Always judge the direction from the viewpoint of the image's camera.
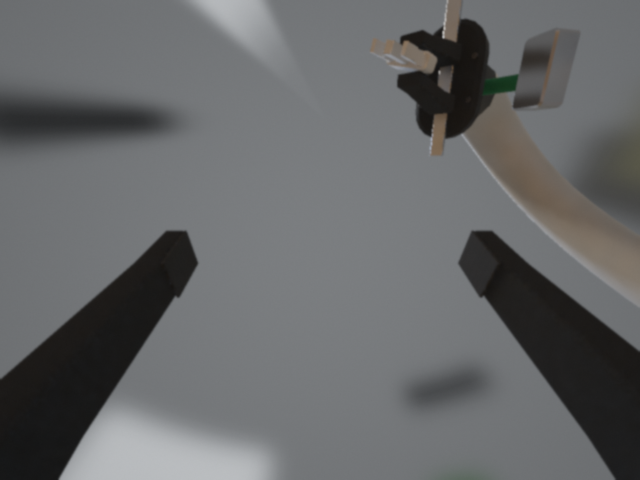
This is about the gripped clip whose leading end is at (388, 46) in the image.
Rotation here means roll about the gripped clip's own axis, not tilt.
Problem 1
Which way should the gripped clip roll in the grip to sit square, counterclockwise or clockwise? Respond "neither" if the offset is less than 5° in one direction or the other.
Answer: Counterclockwise

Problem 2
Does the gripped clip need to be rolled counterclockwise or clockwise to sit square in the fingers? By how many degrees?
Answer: 16° counterclockwise
